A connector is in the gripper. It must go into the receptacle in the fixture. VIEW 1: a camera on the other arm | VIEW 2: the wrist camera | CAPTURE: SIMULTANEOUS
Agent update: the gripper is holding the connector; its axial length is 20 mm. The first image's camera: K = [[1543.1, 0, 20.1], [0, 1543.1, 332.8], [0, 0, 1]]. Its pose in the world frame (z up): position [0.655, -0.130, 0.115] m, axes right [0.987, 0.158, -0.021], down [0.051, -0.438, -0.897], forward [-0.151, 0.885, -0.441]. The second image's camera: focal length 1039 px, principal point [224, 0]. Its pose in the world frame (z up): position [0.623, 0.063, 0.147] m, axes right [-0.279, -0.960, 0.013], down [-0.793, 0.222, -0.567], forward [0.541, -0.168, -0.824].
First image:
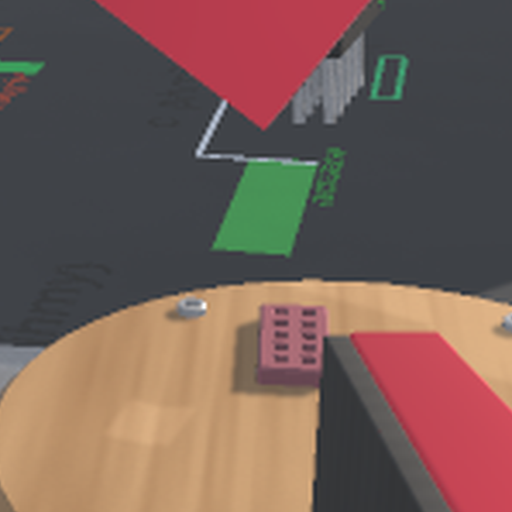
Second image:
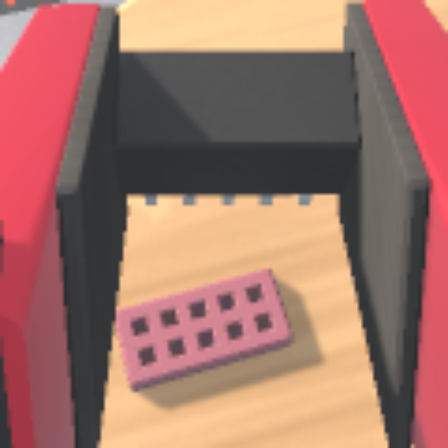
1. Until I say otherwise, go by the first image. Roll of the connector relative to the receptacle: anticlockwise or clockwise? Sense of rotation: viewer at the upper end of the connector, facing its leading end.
clockwise

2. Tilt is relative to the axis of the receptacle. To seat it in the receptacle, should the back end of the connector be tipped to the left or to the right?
right

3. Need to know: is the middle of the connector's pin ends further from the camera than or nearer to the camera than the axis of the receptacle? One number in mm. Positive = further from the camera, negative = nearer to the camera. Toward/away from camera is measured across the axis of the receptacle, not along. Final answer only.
-3.1

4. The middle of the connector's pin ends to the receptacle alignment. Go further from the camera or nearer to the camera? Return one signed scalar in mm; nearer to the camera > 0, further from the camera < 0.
-3.1

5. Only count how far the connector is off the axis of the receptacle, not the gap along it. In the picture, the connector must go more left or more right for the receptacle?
More left

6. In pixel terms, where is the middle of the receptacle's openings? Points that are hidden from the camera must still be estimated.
[294, 335]

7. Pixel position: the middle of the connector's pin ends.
[330, 103]

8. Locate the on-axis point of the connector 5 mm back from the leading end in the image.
[328, 62]

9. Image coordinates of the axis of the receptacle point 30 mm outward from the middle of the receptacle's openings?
[308, 113]

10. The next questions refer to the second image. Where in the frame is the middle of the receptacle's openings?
[203, 324]

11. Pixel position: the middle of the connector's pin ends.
[227, 181]

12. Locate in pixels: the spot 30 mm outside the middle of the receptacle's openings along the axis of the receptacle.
[201, 224]

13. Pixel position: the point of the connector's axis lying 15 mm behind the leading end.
[234, 121]

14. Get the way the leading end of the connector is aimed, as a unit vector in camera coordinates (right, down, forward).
[-0.03, 0.48, 0.88]

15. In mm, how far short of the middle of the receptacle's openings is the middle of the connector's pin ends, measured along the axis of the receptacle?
32.3 mm

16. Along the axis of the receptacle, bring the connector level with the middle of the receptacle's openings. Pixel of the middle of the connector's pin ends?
[223, 297]

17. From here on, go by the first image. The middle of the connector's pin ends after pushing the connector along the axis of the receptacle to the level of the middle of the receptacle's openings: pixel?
[313, 346]
